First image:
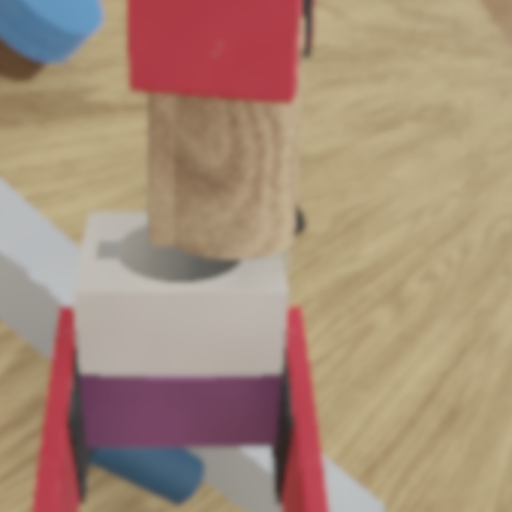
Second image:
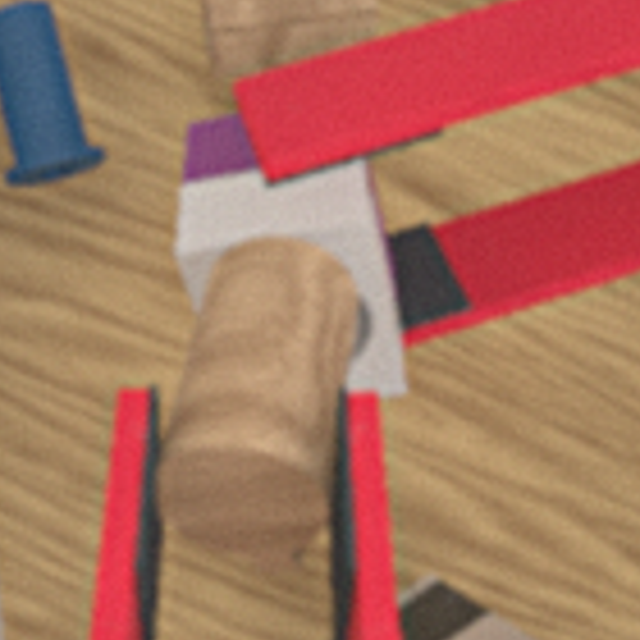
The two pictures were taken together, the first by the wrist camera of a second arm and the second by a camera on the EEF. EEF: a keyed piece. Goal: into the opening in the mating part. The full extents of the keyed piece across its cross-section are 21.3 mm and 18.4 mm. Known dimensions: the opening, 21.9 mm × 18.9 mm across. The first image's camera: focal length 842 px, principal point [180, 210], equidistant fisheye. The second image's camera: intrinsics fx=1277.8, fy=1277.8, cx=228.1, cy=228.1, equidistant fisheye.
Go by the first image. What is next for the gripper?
Tilt the keyed piece's back end 8.5° closer to the camera, pivoting on its leading end. Roll it 8.6° clockwise, as seen from its back end. Move the keyed piece 7.4 mm left and 0.6 mm closer to the camera. Then slide it straight in.
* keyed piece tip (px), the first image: [231, 236]
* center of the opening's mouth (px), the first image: [180, 249]
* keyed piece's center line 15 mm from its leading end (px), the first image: [234, 136]
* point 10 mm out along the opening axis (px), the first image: [180, 188]
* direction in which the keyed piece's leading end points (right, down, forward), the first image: [-0.01, 0.95, 0.32]
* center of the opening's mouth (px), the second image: [297, 327]
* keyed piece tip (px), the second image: [282, 294]
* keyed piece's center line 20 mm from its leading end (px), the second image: [257, 416]
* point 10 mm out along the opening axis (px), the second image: [298, 384]
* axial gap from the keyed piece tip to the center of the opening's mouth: 2.0 mm
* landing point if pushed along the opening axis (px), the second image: [282, 284]
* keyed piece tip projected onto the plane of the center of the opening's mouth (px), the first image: [230, 248]
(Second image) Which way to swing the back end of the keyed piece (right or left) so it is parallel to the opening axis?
right
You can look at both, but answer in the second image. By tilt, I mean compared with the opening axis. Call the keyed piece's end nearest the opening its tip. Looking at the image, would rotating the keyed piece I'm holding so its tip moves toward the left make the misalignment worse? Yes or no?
No
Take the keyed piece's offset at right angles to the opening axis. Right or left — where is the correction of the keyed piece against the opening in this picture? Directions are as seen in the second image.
Right
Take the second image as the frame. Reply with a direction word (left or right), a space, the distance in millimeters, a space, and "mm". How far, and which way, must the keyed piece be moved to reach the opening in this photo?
right 1.7 mm
